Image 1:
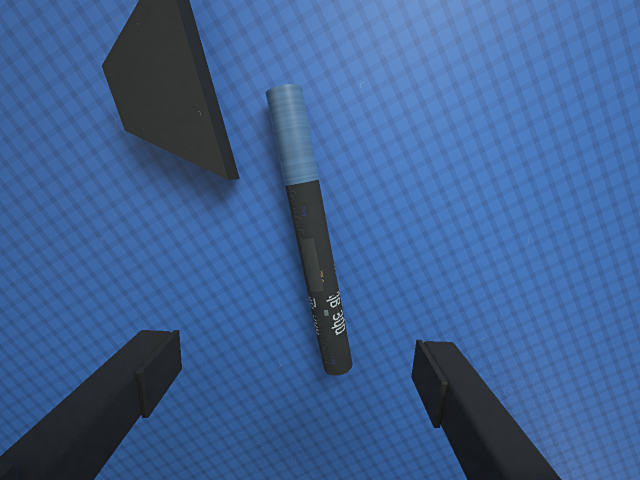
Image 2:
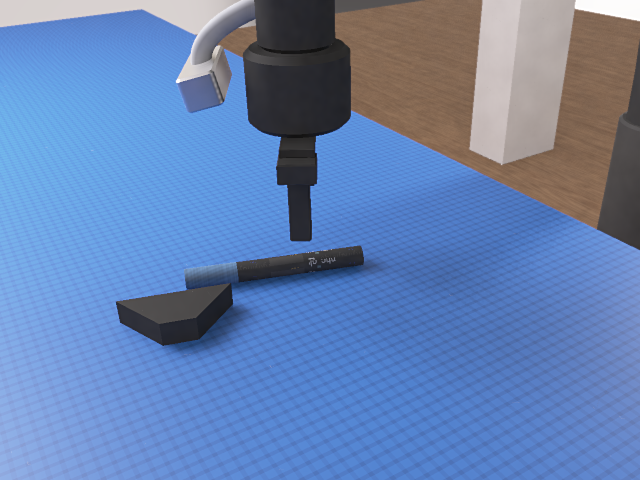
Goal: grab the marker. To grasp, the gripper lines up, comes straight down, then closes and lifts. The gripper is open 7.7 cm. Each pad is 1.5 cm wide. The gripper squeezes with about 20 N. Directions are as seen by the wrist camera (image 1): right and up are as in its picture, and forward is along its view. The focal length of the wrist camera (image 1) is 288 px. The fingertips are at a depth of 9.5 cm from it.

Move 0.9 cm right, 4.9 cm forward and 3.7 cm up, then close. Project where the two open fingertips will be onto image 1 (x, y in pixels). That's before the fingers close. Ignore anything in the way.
[246, 238] and [399, 245]

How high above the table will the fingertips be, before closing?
0.5 cm

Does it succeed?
Yes
